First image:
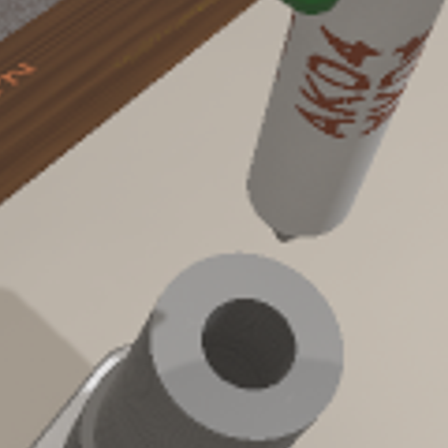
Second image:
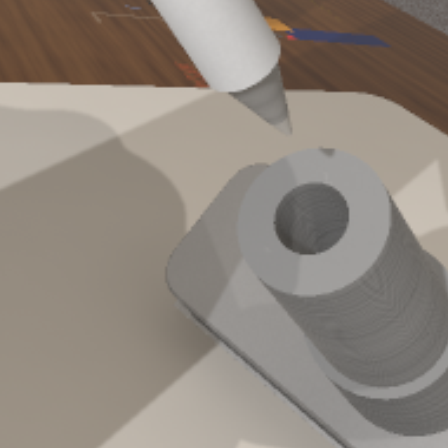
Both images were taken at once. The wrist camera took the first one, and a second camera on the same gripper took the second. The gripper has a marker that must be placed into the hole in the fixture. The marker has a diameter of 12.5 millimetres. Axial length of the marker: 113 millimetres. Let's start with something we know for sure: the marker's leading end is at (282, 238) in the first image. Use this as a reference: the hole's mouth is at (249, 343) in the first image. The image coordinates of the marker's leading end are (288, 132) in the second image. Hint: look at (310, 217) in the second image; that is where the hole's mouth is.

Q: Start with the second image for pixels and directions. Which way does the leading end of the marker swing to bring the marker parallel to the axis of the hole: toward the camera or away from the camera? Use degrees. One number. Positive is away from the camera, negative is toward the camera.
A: +11
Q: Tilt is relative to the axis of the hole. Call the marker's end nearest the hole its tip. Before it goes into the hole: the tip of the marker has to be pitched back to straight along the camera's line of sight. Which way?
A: Away from the lens
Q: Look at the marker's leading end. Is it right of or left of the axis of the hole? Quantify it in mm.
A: right, 5 mm
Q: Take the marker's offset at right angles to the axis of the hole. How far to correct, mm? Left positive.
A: 5 mm
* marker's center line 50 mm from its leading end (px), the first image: (352, 46)
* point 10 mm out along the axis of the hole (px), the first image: (270, 314)
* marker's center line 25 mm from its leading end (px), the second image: (215, 19)
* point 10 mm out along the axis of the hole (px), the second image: (289, 188)
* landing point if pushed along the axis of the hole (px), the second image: (337, 204)
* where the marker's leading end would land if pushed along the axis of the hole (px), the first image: (233, 311)
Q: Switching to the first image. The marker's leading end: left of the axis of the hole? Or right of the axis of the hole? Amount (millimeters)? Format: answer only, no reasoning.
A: left, 3 mm
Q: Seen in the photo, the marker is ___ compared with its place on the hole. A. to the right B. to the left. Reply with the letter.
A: B
